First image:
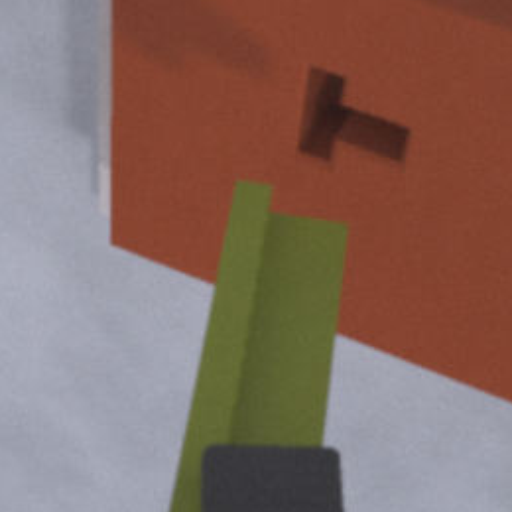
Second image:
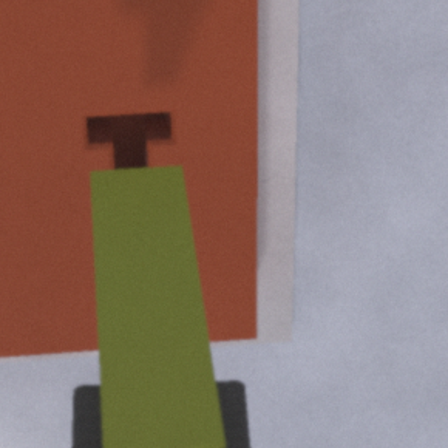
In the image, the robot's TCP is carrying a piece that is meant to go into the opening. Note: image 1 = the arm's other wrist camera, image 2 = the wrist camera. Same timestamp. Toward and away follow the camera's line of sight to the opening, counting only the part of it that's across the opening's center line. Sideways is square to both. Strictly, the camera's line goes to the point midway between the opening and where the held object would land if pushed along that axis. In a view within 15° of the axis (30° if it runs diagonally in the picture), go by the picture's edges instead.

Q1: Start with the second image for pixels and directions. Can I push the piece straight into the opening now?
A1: No. Swing the piece's back end 17° closer to the camera, pivoting on its tip. Then guide it straight in.
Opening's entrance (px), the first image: (351, 130)
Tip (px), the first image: (289, 229)
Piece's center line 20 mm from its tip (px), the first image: (270, 347)
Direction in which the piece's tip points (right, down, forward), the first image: [0.12, -0.75, 0.66]
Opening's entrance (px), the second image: (131, 155)
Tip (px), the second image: (137, 202)
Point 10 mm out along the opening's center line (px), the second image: (133, 175)
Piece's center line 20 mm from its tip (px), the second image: (146, 288)
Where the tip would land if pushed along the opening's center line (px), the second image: (131, 155)
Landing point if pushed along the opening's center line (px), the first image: (351, 130)
